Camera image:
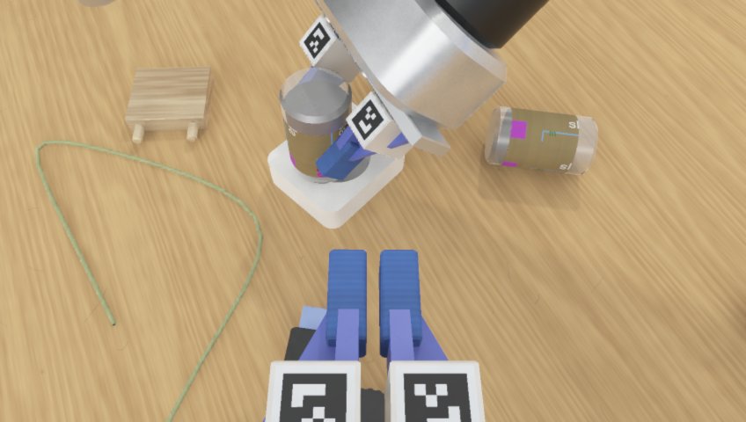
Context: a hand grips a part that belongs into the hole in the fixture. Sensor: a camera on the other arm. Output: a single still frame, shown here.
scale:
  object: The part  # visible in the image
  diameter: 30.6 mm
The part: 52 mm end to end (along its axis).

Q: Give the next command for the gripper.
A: Move the part 8.6 mm right and 2.6 mm away from the camera. Then slide it straight in.

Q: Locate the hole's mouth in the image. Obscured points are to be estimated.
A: (338, 155)

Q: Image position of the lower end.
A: (321, 160)

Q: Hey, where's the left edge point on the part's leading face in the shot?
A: (295, 161)

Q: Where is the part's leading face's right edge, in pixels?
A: (347, 158)

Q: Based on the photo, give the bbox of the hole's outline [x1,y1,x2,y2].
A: [305, 129, 370, 182]

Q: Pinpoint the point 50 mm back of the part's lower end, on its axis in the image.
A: (315, 93)

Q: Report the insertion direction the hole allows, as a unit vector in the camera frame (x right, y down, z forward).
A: [-0.02, 0.50, 0.87]

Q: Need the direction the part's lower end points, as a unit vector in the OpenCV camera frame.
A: [-0.04, 0.47, 0.88]

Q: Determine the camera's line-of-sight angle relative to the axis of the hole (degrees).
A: 36 degrees

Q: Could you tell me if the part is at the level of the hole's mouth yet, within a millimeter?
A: Yes

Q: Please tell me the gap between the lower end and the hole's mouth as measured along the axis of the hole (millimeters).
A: 0.6 mm

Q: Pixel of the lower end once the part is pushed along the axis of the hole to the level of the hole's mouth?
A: (321, 160)

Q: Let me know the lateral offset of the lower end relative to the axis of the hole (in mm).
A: 9.0 mm
